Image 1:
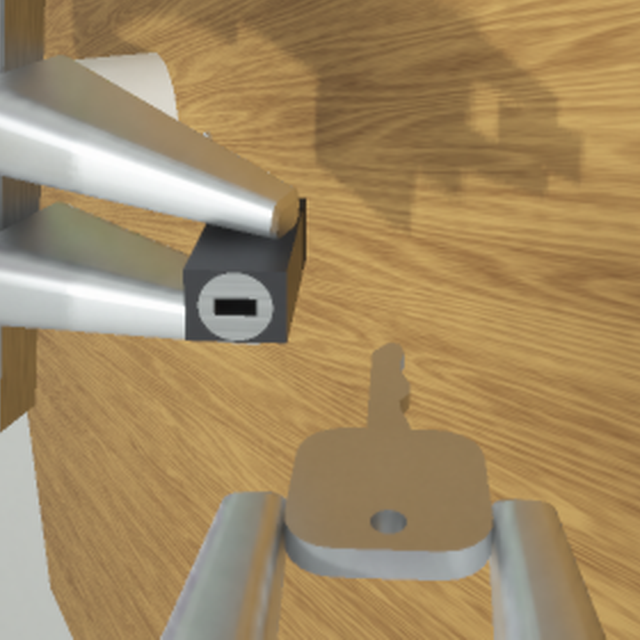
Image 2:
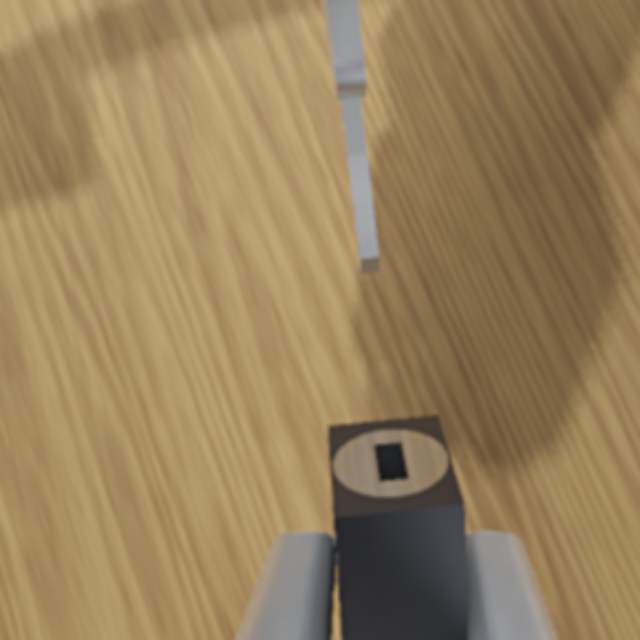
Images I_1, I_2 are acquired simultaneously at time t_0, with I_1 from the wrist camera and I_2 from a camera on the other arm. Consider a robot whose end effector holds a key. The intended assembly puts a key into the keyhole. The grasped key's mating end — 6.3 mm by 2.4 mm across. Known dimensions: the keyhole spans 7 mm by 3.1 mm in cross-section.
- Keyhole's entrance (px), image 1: [235, 307]
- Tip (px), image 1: [393, 350]
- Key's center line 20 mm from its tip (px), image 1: [391, 422]
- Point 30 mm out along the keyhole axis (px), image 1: [197, 415]
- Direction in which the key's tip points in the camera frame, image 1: [0.02, -0.20, 0.98]
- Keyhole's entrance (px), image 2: [390, 461]
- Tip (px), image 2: [370, 270]
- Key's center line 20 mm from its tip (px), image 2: [352, 123]
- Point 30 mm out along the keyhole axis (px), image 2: [378, 192]
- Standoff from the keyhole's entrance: 11 mm
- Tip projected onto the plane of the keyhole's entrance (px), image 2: [374, 350]
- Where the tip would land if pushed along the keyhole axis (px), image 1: [394, 313]
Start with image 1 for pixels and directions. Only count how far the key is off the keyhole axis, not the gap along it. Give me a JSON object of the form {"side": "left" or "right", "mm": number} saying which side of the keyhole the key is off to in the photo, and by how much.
{"side": "right", "mm": 26}
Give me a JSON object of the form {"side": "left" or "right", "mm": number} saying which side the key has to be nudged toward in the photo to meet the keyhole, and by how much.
{"side": "left", "mm": 26}
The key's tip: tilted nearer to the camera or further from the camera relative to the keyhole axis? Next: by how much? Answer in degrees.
3.7 degrees further
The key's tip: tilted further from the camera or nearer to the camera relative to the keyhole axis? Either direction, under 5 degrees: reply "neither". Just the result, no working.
neither
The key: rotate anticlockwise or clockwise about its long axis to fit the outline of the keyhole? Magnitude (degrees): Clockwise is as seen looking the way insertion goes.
0.0 degrees
